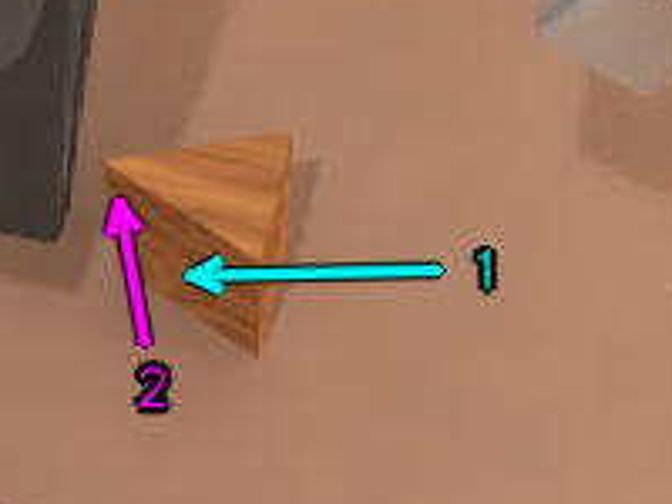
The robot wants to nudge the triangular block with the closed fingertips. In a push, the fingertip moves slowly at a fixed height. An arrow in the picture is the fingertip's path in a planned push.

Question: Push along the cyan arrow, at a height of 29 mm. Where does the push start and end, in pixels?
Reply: From [438, 270] to [191, 275]

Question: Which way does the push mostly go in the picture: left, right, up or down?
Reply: left

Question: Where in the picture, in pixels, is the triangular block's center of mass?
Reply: [220, 236]

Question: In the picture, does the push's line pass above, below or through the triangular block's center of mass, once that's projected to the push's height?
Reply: Below it

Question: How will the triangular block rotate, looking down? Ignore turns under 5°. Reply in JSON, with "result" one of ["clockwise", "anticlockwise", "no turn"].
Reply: {"result": "clockwise"}
